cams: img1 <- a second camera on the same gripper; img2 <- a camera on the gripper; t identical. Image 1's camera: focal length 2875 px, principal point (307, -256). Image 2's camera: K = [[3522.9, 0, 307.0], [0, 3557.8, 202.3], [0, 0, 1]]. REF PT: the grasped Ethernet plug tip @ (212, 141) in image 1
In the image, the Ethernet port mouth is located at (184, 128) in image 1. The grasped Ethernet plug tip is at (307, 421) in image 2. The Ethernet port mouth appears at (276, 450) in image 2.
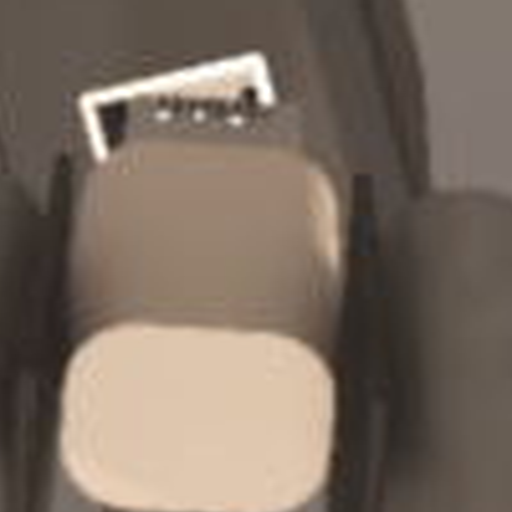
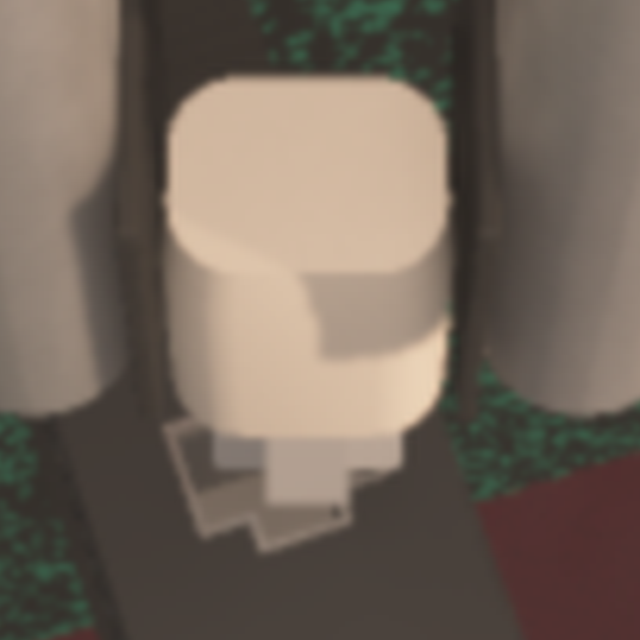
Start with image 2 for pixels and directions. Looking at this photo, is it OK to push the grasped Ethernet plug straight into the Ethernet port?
Not yet. Twist the grasped Ethernet plug 19 deg counterclockwise, as seen from its back end. Shift the grasped Ethernet plug 2.1 mm left. Then slide it straight in.
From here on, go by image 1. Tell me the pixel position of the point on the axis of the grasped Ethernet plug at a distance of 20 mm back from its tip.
(205, 261)
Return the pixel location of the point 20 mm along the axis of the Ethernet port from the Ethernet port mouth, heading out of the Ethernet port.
(166, 246)
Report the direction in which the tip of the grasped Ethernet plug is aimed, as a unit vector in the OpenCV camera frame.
[-0.01, -0.24, 0.97]
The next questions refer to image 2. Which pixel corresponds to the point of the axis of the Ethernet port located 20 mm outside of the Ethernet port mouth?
(265, 349)
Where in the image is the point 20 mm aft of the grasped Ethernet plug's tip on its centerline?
(307, 313)
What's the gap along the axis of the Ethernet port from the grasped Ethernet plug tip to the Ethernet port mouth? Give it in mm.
3.8 mm
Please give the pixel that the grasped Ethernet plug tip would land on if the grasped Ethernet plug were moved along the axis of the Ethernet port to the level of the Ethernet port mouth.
(309, 439)
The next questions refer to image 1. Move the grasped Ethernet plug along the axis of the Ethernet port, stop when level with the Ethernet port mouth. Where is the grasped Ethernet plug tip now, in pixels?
(214, 120)
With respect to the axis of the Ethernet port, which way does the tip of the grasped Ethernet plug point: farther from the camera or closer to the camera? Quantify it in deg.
1 deg farther
